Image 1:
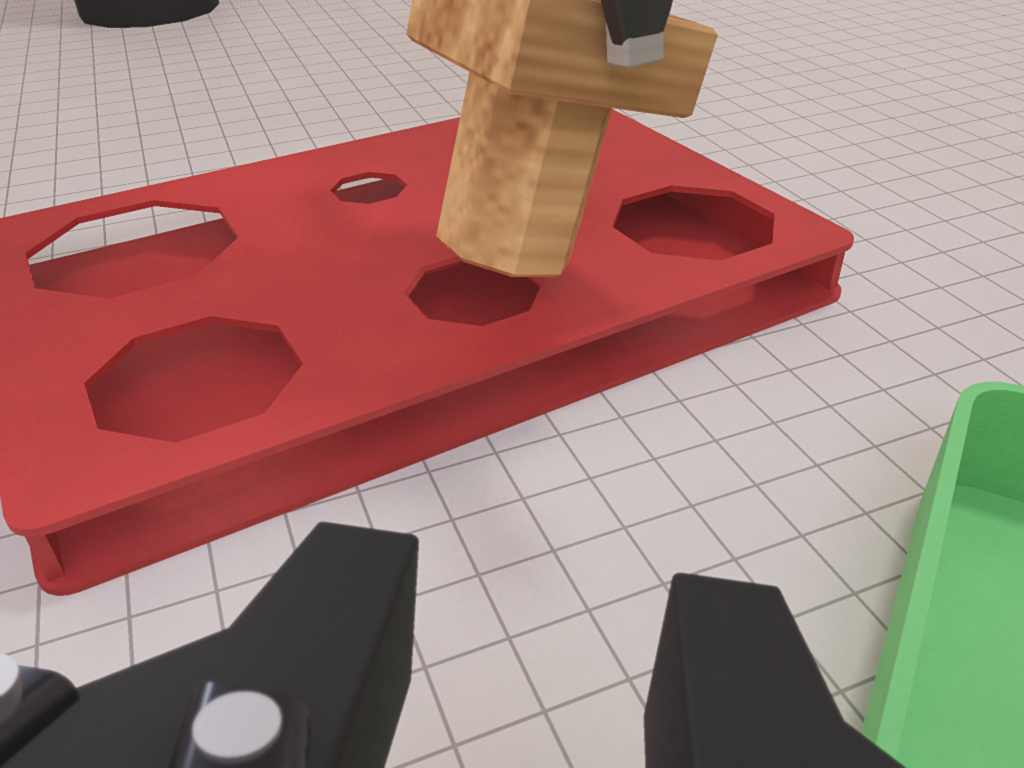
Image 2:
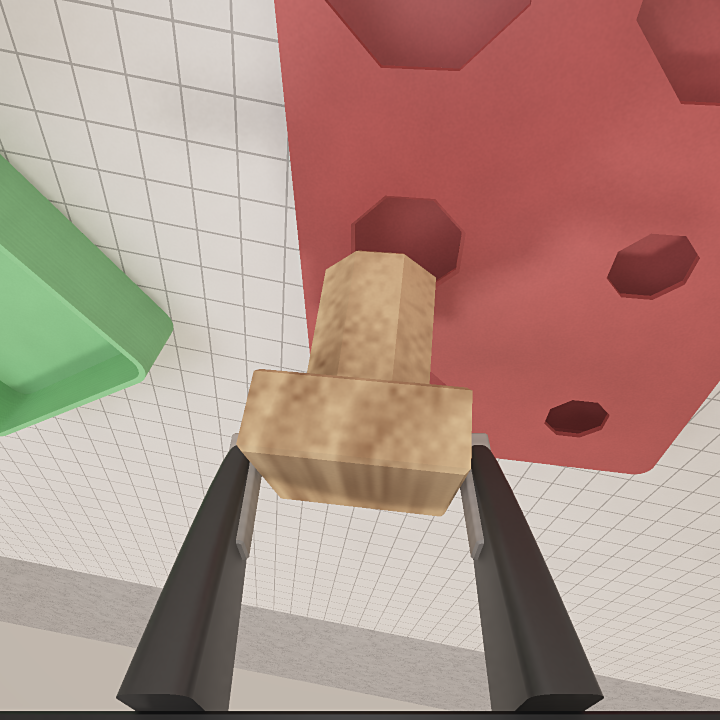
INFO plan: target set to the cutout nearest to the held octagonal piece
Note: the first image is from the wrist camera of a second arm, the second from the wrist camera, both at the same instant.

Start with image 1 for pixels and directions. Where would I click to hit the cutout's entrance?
[475, 287]
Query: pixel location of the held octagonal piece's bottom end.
[503, 252]
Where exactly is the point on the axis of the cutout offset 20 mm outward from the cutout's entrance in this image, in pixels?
[471, 212]
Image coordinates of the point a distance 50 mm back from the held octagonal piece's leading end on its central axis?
[557, 28]
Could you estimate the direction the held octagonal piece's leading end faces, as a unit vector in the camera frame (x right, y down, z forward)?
[-0.23, 0.86, 0.45]
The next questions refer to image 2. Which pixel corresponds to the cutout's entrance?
[406, 249]
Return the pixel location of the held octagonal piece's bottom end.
[380, 283]
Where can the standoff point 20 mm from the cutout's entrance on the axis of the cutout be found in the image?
[400, 291]
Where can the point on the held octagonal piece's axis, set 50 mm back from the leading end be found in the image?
[359, 455]
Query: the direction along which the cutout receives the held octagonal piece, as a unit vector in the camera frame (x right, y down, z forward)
[0.14, -0.71, 0.69]
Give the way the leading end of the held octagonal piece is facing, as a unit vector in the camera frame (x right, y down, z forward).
[0.12, -0.88, 0.45]
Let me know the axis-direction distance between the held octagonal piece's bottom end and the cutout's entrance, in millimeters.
10.8 mm
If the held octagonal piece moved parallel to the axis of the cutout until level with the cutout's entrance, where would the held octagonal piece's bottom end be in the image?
[384, 261]
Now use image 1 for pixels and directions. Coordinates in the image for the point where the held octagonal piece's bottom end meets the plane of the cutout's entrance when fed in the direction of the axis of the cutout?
[504, 292]
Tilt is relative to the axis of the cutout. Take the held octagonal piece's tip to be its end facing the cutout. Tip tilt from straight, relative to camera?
9° toward the camera.
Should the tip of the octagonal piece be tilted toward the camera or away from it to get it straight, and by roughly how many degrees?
Away from the camera, 9°
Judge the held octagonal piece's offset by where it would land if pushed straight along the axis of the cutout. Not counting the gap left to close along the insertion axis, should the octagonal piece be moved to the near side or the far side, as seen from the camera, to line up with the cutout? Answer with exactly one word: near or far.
far
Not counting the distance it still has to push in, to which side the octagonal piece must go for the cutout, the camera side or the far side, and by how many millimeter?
To the far side, 3.1 mm.
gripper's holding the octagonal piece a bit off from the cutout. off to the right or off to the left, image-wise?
to the right
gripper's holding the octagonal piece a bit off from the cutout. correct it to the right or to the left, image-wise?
to the left
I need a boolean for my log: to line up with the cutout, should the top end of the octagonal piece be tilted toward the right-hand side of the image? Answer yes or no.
no
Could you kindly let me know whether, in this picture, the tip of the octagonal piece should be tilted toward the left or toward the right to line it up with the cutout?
The tip should be tilted toward the right.
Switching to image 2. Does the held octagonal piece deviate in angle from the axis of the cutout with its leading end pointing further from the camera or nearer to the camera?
nearer
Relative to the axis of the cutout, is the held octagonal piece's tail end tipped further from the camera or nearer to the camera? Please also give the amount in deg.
further, 17 degrees
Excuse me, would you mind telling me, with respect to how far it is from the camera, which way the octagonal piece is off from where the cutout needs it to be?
Too far from the camera
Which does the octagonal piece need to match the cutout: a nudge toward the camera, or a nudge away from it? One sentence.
It needs a nudge toward the camera.
